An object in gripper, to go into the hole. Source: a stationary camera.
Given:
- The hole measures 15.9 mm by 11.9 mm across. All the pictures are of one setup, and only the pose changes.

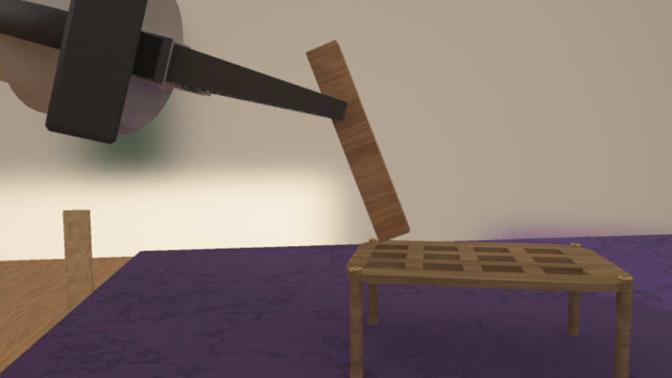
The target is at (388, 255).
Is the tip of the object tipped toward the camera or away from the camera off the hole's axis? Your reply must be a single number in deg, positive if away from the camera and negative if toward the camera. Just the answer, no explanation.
-1
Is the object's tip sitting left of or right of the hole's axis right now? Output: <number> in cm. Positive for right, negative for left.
0.3
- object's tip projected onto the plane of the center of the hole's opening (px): (395, 256)
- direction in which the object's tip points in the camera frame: [0.36, 0.93, 0.02]

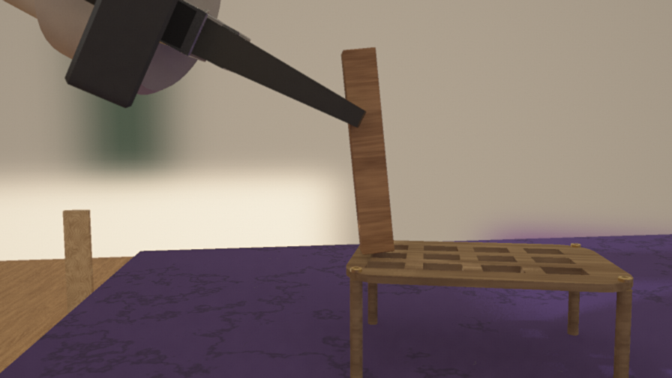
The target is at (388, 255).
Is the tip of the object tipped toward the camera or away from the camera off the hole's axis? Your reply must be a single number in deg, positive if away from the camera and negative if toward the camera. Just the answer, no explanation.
1
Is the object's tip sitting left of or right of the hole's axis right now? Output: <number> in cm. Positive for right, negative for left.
-0.5
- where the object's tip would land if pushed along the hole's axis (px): (377, 255)
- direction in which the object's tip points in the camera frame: [0.10, 0.99, 0.09]

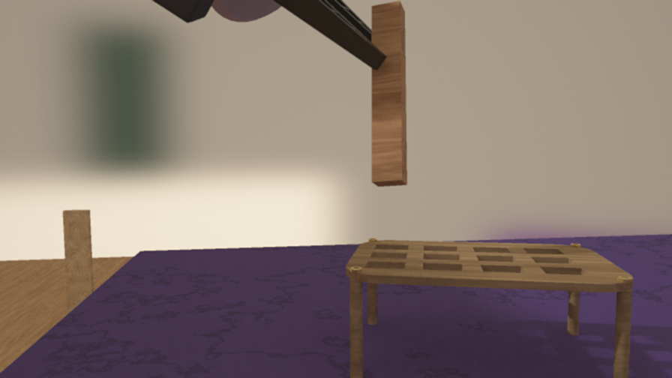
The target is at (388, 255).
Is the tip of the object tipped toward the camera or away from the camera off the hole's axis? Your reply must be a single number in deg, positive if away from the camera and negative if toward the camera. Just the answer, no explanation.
-17
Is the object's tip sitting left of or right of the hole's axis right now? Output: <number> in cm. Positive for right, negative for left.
0.0
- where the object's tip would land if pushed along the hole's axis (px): (389, 251)
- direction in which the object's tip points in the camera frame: [-0.01, 0.98, -0.20]

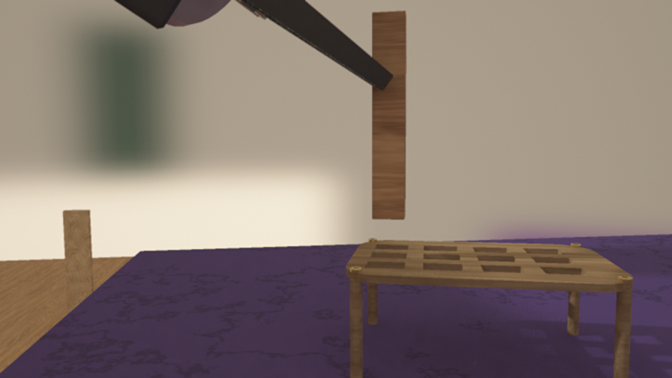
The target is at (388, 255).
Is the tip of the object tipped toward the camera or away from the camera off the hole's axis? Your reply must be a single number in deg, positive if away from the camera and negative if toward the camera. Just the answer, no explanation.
0
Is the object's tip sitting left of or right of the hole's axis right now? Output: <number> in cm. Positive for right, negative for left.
0.0
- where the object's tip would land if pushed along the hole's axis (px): (388, 255)
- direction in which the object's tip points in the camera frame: [0.01, 1.00, 0.08]

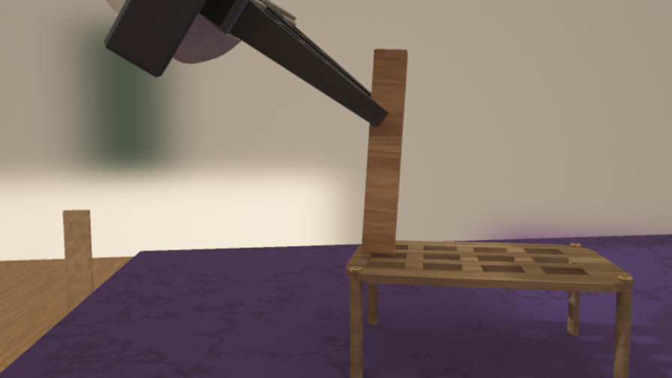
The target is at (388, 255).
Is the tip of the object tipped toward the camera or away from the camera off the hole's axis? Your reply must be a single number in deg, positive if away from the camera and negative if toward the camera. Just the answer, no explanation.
-2
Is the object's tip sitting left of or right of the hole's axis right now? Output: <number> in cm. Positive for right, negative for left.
-0.5
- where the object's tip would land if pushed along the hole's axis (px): (378, 255)
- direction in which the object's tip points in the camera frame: [-0.06, 1.00, 0.06]

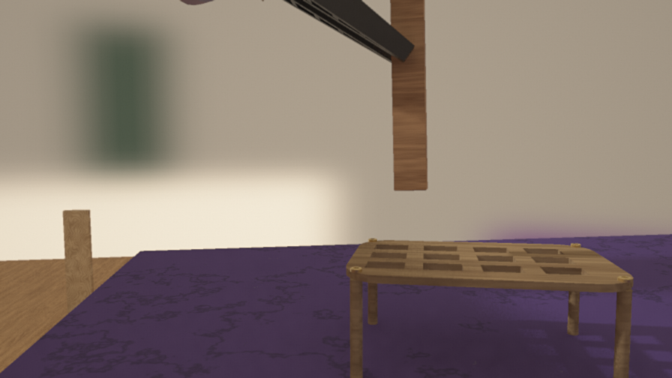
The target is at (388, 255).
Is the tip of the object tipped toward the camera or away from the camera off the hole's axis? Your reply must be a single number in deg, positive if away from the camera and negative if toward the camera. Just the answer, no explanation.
-1
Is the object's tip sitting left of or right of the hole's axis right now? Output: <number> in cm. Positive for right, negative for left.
1.0
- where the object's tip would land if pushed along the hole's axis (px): (410, 254)
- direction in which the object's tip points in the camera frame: [0.03, 1.00, 0.06]

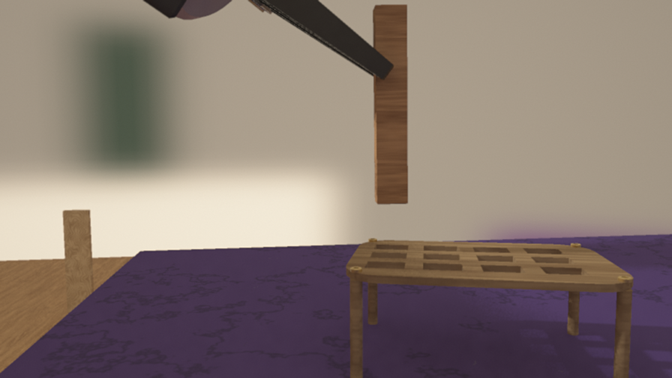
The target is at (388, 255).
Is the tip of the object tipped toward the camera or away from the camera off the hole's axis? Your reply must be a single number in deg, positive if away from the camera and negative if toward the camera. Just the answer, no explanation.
2
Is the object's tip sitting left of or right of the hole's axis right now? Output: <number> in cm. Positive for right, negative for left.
0.1
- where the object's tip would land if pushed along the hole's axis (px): (390, 249)
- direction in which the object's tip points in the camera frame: [0.02, 0.99, 0.12]

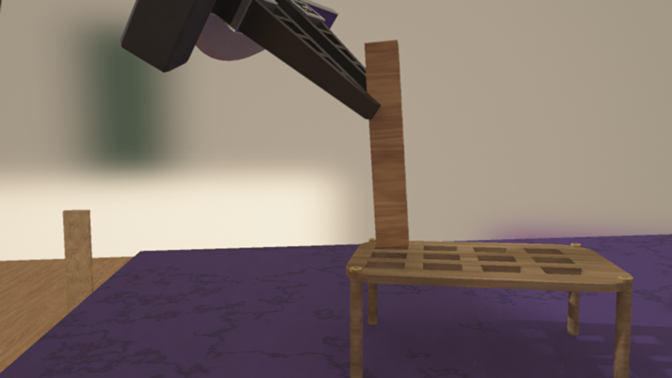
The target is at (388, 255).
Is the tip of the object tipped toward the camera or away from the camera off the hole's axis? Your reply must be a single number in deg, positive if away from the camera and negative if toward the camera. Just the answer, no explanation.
0
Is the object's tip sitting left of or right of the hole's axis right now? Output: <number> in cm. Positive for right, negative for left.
0.2
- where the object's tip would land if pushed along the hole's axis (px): (392, 255)
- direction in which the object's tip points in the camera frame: [0.06, 1.00, 0.07]
